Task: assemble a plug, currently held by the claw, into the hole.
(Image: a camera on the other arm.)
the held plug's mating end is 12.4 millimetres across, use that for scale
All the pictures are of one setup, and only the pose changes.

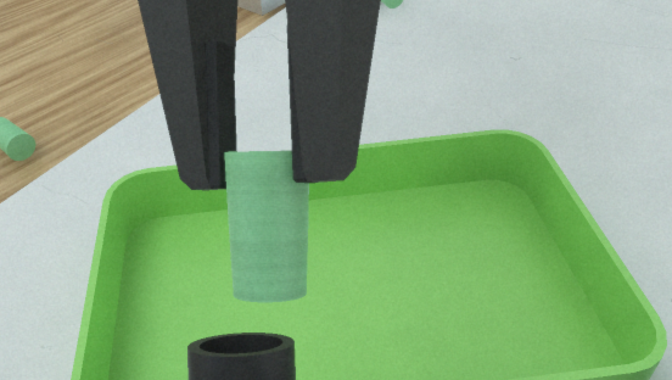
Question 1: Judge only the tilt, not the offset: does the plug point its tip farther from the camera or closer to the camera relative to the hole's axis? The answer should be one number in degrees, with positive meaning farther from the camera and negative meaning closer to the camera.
4
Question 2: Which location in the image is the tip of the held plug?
x=270, y=294
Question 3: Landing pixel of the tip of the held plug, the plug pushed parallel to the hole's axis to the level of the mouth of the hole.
x=271, y=342
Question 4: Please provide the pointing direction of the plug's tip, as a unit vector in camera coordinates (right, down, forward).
[0.02, 1.00, 0.03]

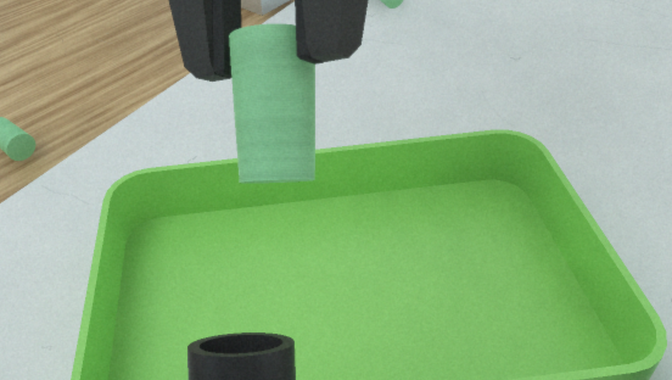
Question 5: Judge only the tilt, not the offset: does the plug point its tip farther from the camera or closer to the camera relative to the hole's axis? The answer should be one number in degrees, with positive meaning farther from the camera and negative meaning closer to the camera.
0
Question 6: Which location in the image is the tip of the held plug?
x=277, y=181
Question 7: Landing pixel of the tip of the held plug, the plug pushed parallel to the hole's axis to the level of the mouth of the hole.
x=282, y=347
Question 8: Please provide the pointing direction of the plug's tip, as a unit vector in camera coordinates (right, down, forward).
[0.04, 1.00, -0.04]

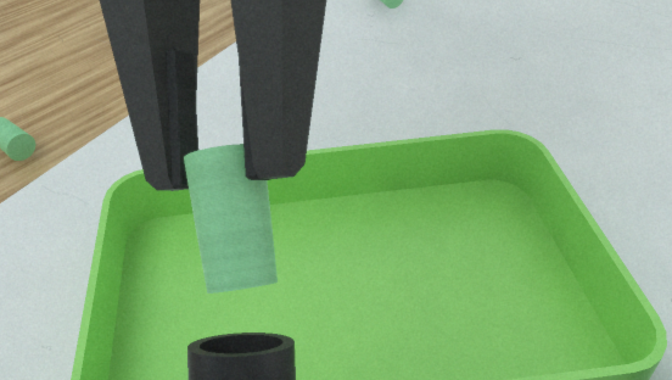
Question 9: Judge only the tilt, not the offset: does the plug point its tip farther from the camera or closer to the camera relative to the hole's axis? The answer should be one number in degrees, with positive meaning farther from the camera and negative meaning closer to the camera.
-5
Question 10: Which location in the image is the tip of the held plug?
x=242, y=287
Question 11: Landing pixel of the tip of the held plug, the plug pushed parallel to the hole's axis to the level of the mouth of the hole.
x=244, y=339
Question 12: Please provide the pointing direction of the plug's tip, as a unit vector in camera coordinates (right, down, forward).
[0.15, 0.98, -0.12]

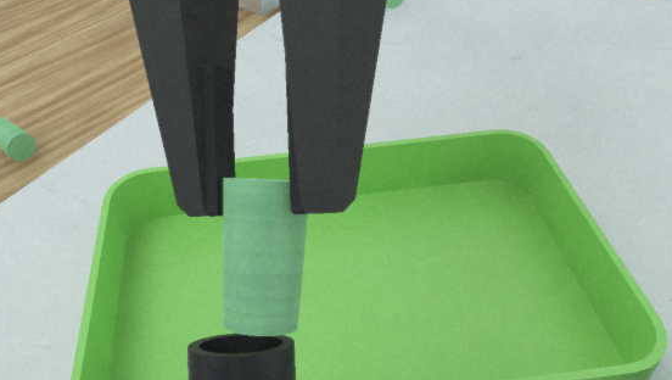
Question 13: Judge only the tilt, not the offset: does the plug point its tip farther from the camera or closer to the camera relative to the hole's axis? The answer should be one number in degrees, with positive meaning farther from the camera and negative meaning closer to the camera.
4
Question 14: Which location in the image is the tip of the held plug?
x=260, y=326
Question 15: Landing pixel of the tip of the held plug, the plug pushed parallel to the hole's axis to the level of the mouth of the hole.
x=261, y=346
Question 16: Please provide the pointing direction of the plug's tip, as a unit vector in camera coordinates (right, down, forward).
[-0.05, 1.00, 0.01]

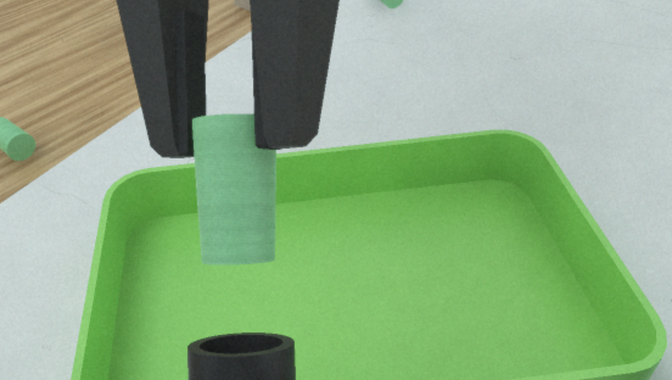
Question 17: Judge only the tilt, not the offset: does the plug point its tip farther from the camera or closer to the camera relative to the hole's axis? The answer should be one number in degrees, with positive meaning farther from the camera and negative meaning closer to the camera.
0
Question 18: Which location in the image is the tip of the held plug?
x=238, y=261
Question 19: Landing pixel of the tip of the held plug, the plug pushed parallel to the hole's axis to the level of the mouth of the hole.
x=241, y=343
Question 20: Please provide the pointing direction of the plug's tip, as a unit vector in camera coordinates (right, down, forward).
[0.04, 1.00, -0.04]

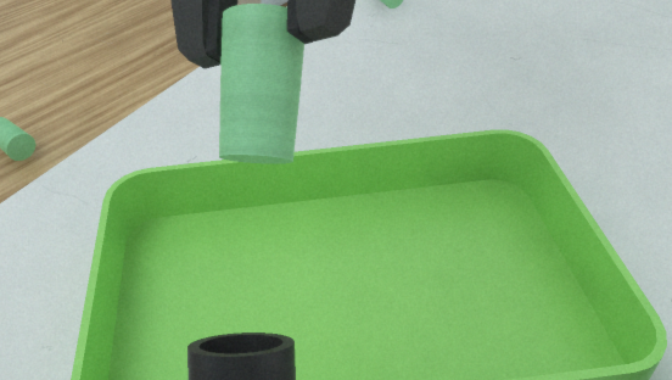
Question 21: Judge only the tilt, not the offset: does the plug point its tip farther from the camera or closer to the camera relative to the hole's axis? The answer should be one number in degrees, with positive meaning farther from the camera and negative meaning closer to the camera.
-2
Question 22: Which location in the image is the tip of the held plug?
x=256, y=159
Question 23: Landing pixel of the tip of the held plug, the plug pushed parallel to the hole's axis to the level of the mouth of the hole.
x=262, y=346
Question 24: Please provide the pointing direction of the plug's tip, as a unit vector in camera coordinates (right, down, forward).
[-0.06, 1.00, -0.08]

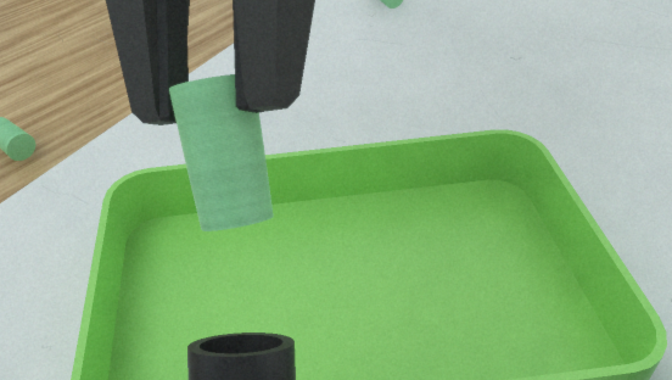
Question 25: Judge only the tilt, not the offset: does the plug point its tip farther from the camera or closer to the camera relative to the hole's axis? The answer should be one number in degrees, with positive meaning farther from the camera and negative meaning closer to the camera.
5
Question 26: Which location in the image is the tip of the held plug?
x=237, y=222
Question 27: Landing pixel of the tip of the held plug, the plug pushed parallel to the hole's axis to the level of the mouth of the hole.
x=241, y=343
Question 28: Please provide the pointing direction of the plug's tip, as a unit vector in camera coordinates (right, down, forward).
[0.18, 0.98, 0.06]

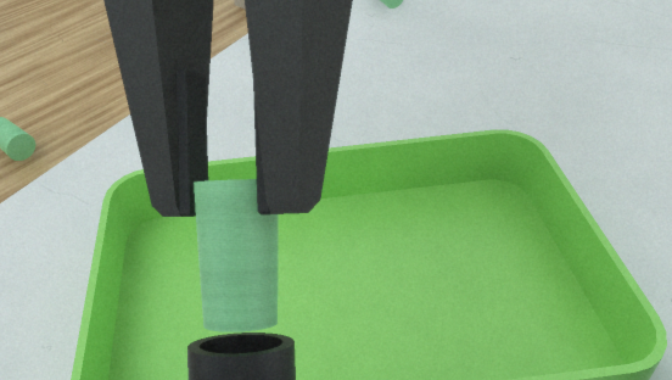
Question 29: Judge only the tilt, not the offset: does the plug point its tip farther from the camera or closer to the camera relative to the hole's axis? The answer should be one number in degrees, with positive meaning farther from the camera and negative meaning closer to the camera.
0
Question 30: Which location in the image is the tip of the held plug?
x=240, y=324
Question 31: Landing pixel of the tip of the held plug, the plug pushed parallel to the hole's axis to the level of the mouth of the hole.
x=241, y=343
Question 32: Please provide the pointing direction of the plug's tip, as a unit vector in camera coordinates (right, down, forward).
[0.04, 1.00, -0.04]
